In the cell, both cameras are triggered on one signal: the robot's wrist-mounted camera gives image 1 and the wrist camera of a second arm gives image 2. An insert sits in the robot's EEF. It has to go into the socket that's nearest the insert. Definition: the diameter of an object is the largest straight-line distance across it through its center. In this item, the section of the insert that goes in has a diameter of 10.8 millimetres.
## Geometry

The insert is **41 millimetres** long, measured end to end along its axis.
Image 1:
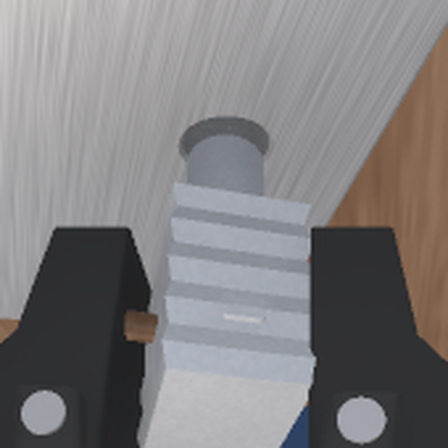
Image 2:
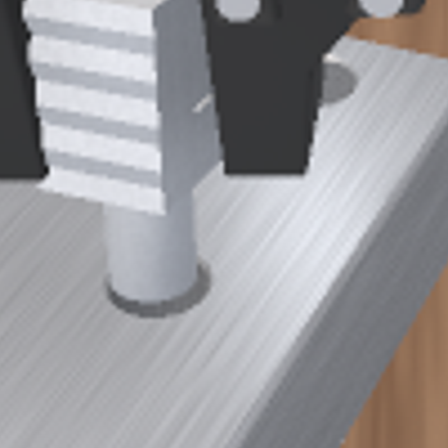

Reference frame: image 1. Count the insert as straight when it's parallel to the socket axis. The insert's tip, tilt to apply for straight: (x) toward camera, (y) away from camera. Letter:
x
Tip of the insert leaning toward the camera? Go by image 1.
No
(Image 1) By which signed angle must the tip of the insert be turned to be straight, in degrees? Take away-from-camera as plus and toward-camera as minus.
-10°
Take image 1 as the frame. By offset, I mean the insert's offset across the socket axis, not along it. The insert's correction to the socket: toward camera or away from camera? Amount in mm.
Toward camera, 1.5 mm.
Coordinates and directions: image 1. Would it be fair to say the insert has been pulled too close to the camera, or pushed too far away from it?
pushed
